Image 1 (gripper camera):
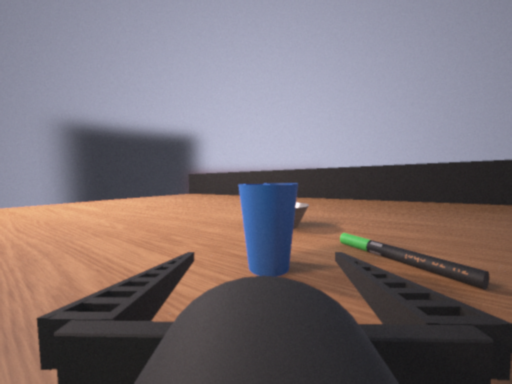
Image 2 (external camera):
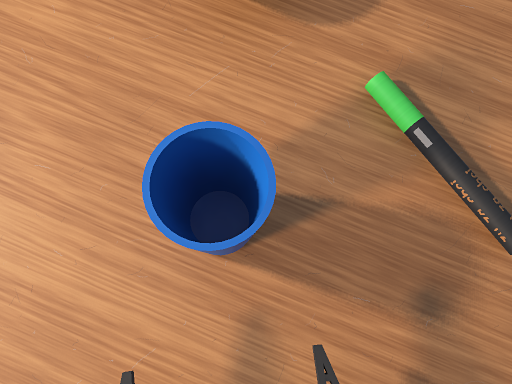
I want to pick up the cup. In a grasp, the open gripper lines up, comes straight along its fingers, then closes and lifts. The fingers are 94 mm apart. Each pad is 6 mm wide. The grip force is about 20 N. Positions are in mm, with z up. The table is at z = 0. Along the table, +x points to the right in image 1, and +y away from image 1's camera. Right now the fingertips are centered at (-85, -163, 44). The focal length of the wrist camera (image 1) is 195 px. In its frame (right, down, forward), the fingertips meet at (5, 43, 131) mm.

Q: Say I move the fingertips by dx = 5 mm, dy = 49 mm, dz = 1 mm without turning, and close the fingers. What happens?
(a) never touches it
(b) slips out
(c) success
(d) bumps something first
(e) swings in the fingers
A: a

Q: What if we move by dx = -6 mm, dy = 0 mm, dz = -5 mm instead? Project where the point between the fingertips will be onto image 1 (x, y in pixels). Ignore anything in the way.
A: (255, 263)

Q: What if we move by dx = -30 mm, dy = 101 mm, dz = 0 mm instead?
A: (235, 223)

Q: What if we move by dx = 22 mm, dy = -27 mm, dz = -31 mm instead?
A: (307, 331)

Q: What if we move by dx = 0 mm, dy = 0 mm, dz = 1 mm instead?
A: (263, 255)
